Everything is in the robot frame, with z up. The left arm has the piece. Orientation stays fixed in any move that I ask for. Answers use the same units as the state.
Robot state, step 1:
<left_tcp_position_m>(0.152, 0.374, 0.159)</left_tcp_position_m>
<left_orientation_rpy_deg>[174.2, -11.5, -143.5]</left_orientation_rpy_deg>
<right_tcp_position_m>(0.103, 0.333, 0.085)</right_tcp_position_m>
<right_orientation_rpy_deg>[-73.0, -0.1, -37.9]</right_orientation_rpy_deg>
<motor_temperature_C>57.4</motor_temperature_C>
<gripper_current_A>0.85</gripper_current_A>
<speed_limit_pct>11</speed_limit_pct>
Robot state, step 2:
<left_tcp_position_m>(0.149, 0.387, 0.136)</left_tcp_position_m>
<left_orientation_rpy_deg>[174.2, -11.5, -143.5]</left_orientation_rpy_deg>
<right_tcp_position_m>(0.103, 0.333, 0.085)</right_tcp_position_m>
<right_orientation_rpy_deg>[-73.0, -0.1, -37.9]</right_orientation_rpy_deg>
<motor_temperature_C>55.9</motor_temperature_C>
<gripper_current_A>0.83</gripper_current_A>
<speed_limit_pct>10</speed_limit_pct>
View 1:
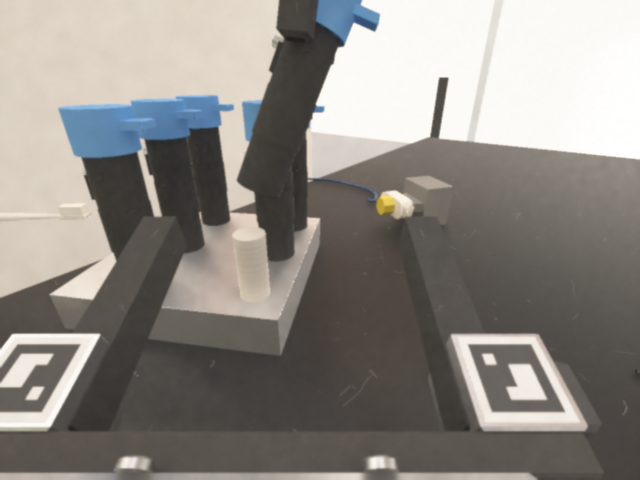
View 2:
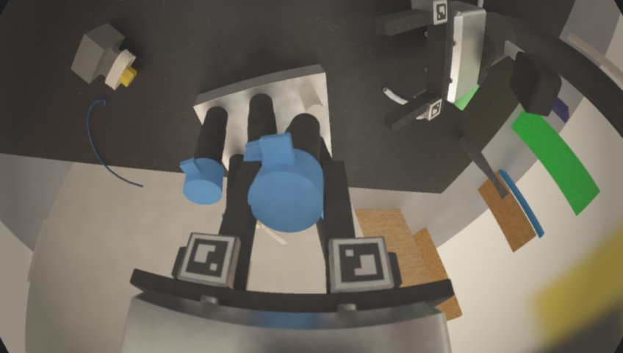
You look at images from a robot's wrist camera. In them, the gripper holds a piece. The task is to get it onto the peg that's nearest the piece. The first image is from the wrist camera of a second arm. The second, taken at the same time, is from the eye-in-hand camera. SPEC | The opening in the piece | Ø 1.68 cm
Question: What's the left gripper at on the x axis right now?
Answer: 0.149

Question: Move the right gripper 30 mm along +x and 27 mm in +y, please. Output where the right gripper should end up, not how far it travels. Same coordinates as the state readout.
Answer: (0.133, 0.360, 0.085)

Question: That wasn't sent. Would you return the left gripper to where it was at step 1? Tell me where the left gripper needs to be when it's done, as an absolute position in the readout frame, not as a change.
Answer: (0.152, 0.374, 0.159)
